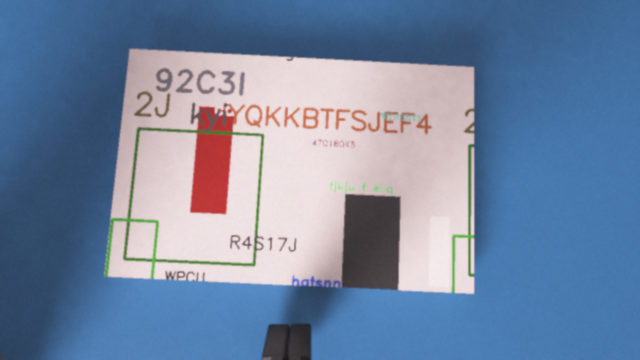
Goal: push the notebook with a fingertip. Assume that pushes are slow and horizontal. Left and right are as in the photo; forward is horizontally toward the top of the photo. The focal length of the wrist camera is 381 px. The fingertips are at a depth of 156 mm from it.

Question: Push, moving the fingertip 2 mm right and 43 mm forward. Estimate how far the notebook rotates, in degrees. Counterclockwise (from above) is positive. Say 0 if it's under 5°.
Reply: 0
